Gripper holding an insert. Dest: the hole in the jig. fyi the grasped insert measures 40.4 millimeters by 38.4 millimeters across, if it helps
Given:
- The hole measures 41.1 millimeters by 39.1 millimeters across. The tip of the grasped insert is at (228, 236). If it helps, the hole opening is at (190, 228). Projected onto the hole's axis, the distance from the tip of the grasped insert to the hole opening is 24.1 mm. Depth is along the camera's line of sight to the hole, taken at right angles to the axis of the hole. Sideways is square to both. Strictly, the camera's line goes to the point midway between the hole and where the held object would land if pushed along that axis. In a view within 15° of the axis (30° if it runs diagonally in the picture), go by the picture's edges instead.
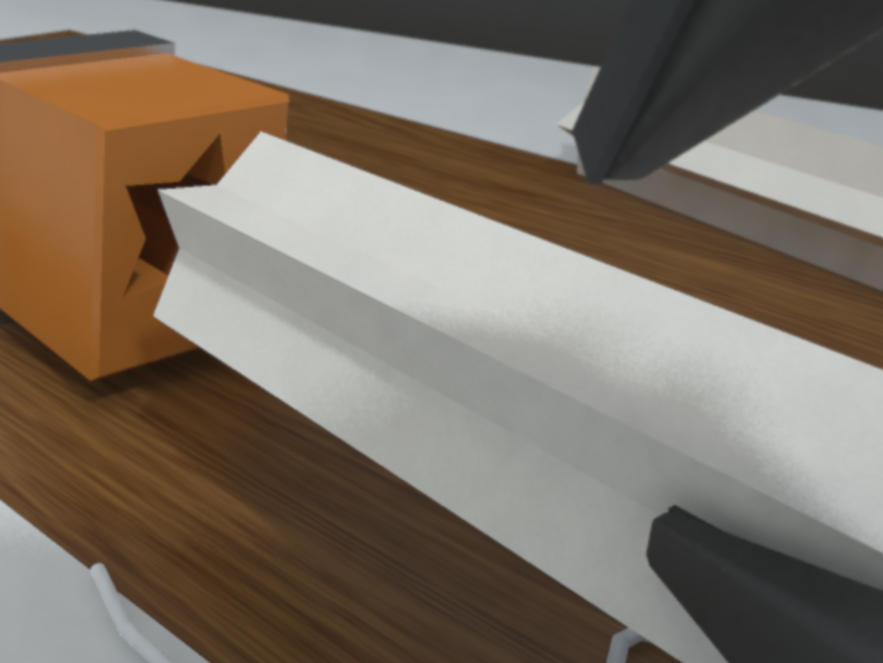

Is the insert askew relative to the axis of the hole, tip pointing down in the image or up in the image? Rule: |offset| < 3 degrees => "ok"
ok

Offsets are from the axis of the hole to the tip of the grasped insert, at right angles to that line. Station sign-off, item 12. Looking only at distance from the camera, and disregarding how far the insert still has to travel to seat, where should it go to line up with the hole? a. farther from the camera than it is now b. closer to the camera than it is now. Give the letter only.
a

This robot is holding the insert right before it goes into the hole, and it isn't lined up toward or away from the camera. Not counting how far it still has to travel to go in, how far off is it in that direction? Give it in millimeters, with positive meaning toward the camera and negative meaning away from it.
+12 mm

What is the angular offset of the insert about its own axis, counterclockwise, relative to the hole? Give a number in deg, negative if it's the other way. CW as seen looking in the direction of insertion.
0

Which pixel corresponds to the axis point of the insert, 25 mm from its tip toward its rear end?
(317, 282)

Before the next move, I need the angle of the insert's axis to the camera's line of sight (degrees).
45

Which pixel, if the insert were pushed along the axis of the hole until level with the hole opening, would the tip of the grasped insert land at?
(156, 199)
